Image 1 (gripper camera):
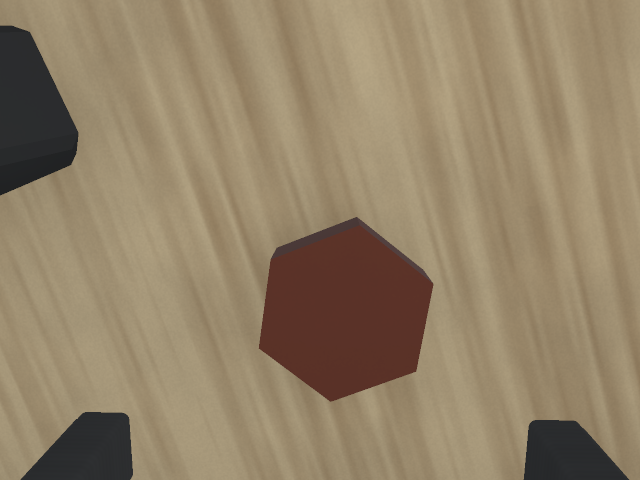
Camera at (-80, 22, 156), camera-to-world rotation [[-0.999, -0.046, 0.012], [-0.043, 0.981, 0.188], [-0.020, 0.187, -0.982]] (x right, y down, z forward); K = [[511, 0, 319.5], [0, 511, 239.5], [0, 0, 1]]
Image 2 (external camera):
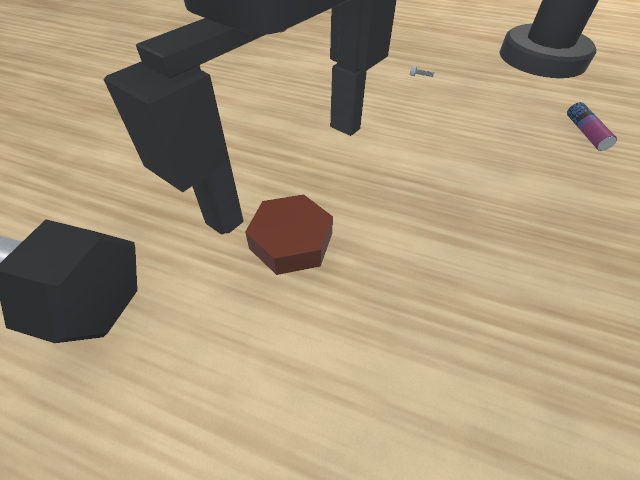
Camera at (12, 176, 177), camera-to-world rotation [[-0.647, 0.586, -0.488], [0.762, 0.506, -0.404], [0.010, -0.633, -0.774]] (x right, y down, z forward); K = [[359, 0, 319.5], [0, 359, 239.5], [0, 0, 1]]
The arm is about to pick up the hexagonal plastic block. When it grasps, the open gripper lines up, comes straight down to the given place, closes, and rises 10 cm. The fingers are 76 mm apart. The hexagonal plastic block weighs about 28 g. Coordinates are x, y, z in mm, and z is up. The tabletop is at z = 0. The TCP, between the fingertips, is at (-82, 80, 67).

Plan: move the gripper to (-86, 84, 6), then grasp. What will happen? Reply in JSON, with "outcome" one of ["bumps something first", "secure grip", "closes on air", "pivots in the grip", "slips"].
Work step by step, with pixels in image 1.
Open fingertips: (217, 345) and (461, 349)
Their height above the table: 6 mm
Way in: clear.
The fingers overlap it by 10 mm from their tips.
Width at the pads: 46 mm
Once gripped, the pads press on it head-on.
Weight: about 28 g
Center of mass: (344, 307), 14 mm horizontally from the middle of where it's gripped
The pads can hold that.
Answer: {"outcome": "secure grip"}

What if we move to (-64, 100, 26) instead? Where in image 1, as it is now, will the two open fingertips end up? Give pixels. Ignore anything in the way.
(124, 420) and (395, 425)

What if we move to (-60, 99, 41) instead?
(83, 451) and (386, 457)

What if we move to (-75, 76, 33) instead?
(153, 355) and (449, 360)

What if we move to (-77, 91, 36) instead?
(156, 415) and (452, 420)
